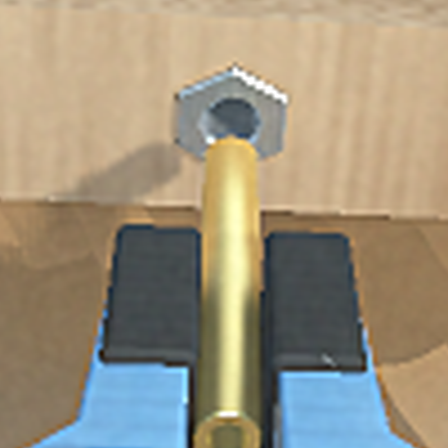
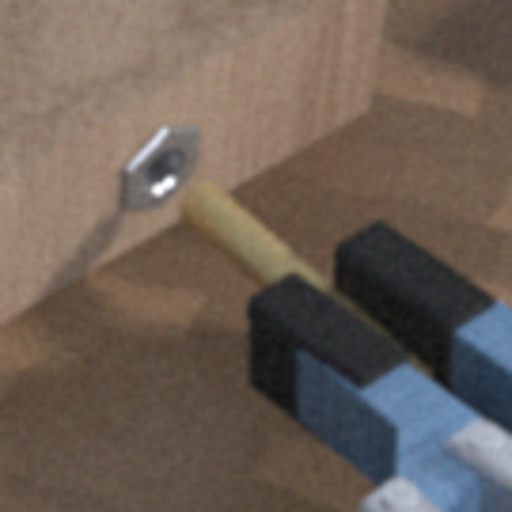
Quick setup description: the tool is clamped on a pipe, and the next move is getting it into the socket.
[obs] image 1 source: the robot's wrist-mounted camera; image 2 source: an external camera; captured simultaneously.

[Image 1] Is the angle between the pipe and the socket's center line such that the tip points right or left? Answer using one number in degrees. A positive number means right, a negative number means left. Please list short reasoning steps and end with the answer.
Tip at (230, 159)
30 mm back along its center line: (229, 326)
If it were straight, that would be at (228, 326)
The difference has a component of 1.0 px right
At about 9.27 px/mm, that's 1.0 / 9.27 = 0.1 mm
Its tail end leans asin(0.1 / 30) = 0° that way
=> 0
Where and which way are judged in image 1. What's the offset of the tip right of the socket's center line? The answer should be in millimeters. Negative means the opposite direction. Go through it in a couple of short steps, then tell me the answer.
Tip at (230, 159), socket at (231, 124)
Gap along the axis ≈ 7.7 mm
Pushed straight in, it lands at (231, 125)
Its miss has a component of 0.2 px left
Scale that way ≈ 7.62 px/mm
Offset = 0.2 / 7.62 = 0.0 mm
=> 0.0
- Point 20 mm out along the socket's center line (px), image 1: (230, 221)
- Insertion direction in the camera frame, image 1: [-0.02, -0.43, 0.90]
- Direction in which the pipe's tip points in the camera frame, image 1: [-0.02, -0.43, 0.90]
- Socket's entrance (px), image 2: (163, 170)
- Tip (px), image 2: (197, 200)
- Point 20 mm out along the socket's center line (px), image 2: (253, 249)
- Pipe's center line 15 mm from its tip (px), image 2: (266, 260)
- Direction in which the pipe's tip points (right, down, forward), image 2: [-0.61, -0.61, 0.51]
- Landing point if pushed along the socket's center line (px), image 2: (163, 171)
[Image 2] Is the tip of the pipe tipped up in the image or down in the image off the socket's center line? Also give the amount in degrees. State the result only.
0°
